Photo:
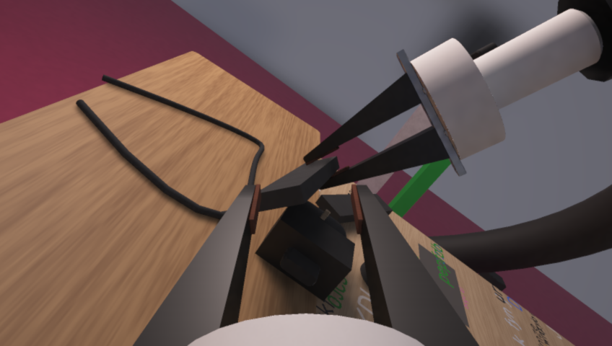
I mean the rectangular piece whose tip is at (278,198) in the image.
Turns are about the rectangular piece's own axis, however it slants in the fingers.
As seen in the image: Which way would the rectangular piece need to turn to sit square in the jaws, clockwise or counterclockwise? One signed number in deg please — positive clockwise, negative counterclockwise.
-15
